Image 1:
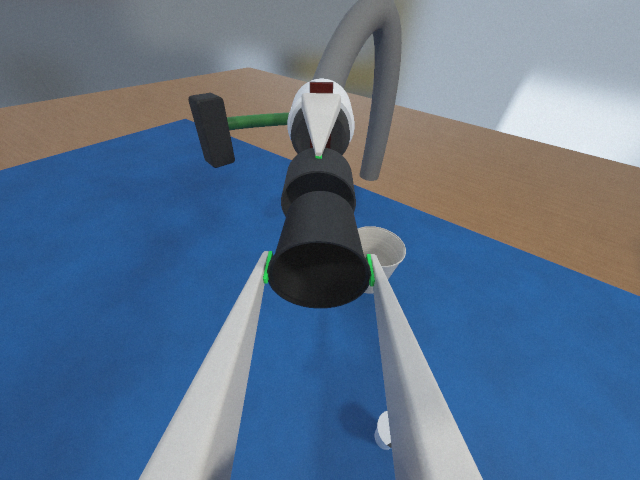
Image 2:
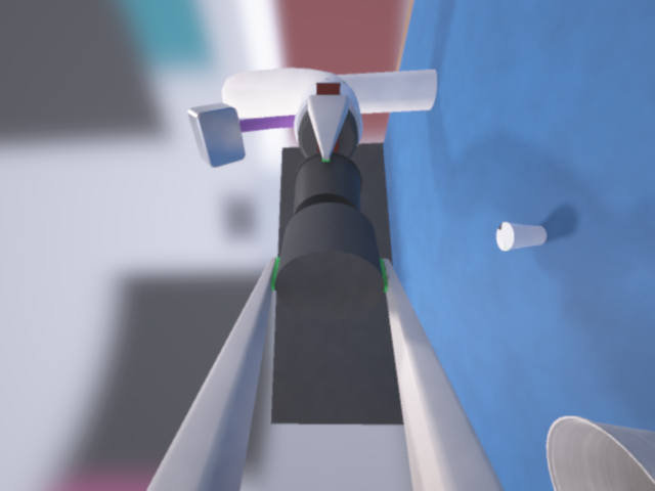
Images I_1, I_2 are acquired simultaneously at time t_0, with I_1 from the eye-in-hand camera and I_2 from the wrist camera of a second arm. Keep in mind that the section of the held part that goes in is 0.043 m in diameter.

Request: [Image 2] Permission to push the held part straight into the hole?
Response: Yes. It's lined up and straight, so push it straight in.
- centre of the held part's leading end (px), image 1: x=320, y=219
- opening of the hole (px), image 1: x=318, y=205
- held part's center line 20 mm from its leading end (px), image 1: x=319, y=241
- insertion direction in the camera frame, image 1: [0.02, -0.67, 0.74]
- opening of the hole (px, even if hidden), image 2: x=330, y=240
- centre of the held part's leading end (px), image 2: x=327, y=222
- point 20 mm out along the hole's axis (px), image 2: x=330, y=219
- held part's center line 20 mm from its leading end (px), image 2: x=327, y=204
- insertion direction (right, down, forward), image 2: [-0.02, 0.68, -0.74]
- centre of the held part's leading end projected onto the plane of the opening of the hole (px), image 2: x=326, y=242
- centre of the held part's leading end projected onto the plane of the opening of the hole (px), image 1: x=321, y=202
